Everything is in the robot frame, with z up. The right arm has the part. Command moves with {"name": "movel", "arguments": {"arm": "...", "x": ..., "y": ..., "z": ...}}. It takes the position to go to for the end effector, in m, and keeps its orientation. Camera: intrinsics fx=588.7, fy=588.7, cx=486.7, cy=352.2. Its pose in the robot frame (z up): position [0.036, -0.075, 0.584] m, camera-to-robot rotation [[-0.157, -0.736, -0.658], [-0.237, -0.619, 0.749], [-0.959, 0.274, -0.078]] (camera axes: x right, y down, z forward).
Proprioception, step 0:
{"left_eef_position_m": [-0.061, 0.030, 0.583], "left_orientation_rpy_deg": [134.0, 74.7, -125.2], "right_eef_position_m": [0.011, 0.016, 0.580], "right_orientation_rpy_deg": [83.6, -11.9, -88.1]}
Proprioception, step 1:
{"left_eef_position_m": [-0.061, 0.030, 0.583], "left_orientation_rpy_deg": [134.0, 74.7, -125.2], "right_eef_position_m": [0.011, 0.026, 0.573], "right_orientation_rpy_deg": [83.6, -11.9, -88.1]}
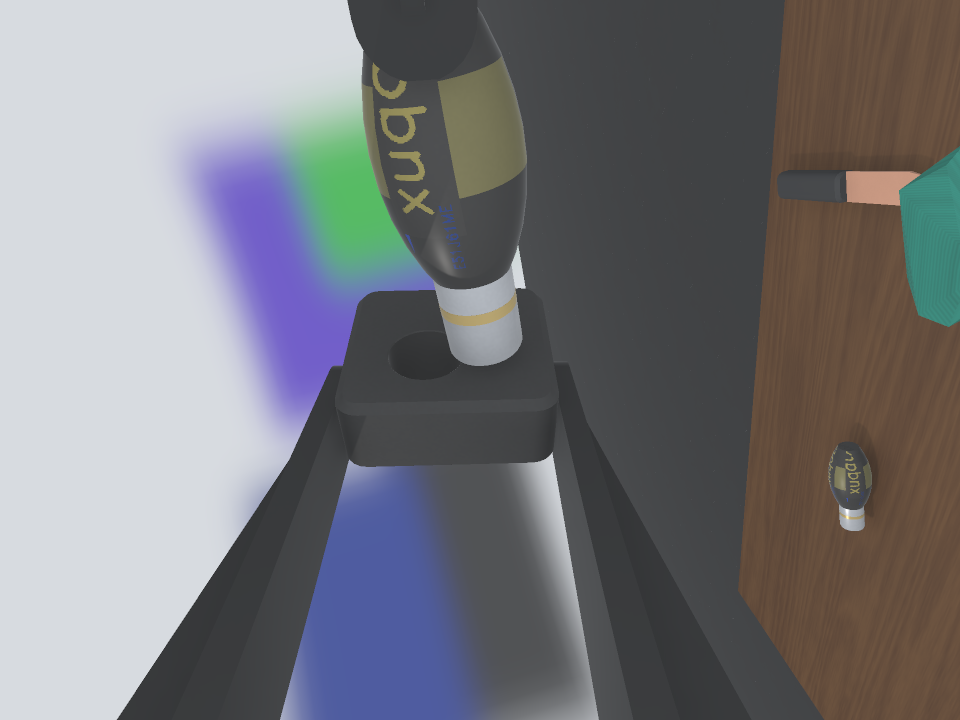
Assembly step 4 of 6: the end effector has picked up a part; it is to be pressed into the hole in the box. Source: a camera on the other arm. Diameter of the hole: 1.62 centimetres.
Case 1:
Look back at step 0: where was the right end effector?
[0.011, 0.016, 0.580]
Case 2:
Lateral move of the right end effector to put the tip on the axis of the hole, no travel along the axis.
{"name": "movel", "arguments": {"arm": "right", "x": 0.013, "y": 0.028, "z": 0.586}}
